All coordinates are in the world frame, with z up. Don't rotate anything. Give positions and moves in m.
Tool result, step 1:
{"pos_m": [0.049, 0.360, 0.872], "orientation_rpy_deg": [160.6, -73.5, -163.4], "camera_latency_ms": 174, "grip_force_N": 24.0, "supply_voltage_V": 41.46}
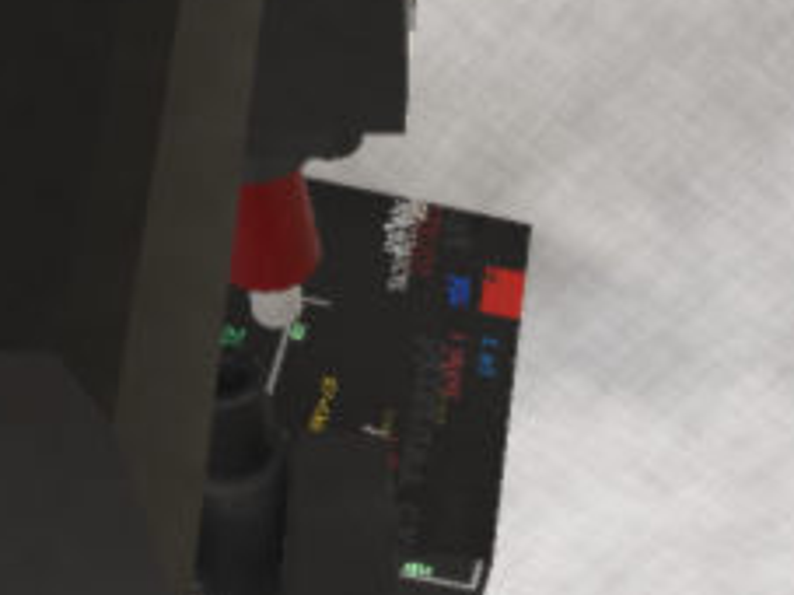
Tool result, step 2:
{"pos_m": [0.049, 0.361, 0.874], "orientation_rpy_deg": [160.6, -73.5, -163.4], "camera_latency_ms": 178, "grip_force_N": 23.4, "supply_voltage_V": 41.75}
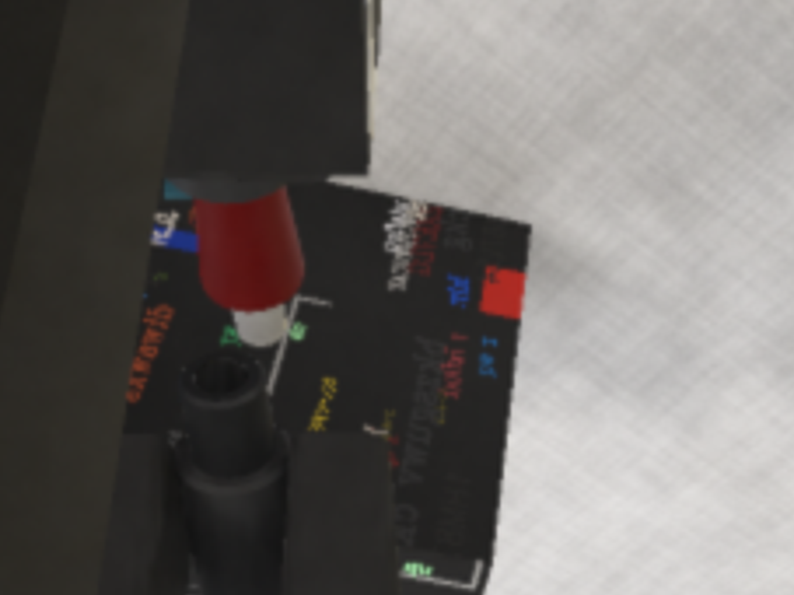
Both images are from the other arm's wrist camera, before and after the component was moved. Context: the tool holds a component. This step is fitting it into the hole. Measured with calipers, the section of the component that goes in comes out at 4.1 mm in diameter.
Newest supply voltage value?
41.75 V
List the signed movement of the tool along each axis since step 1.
[0.000, 0.001, 0.002]
